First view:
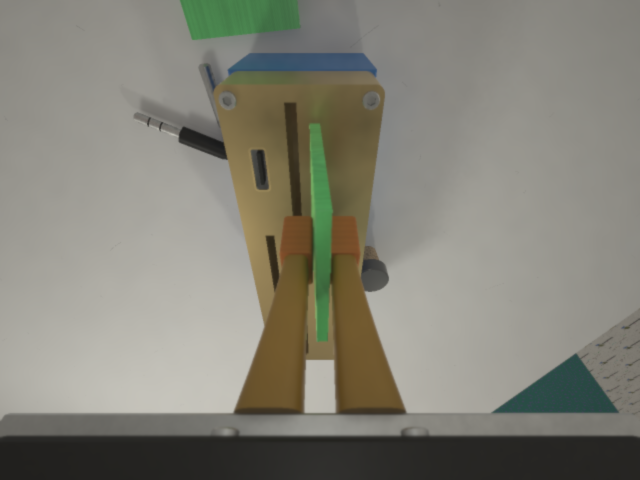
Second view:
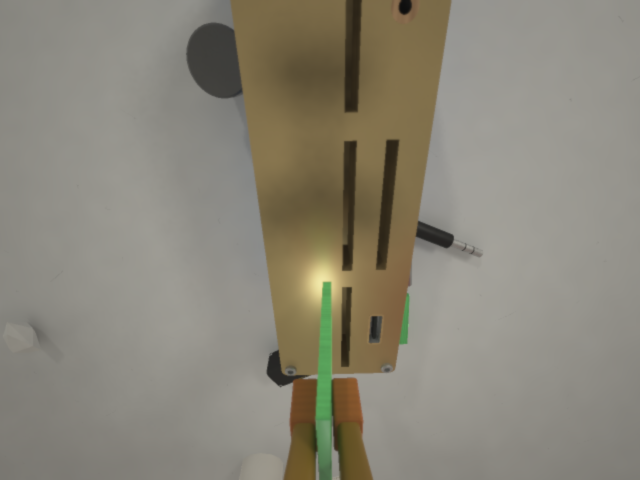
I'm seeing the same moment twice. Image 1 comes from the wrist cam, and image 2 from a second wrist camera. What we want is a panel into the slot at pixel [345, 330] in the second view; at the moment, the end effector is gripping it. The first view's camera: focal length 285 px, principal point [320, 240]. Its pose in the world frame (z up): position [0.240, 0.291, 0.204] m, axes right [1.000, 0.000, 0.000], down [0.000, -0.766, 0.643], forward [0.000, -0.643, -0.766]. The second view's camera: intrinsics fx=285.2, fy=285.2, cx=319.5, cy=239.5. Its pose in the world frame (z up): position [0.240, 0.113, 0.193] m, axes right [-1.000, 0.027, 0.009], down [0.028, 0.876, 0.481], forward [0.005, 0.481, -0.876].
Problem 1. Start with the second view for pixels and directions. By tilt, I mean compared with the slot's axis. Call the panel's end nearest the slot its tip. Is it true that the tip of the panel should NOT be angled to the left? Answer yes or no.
no

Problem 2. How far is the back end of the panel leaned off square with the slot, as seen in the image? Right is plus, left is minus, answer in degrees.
-3°

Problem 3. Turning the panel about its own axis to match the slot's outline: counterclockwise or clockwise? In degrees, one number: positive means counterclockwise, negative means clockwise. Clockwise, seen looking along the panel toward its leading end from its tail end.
0

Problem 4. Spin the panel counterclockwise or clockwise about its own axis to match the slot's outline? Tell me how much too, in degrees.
0 deg

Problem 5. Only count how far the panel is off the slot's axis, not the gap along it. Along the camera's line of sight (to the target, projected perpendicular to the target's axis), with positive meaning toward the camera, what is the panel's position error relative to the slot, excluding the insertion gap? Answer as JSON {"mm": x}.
{"mm": 7.3}

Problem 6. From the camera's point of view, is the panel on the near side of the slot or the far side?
The near side.
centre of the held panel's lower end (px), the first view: [315, 186]
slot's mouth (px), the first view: [294, 170]
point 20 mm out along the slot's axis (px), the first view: [291, 192]
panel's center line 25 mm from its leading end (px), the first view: [317, 217]
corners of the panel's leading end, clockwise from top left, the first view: [309, 123], [319, 123], [319, 234], [312, 235]
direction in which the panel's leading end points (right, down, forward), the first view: [-0.05, -0.64, 0.76]
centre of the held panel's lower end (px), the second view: [327, 326]
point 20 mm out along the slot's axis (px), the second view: [349, 362]
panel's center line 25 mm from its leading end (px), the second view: [326, 368]
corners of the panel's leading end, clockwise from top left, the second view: [322, 281], [331, 281], [332, 364], [324, 364]
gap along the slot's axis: 3.3 mm
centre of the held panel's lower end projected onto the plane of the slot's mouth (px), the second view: [327, 321]
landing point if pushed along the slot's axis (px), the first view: [315, 183]
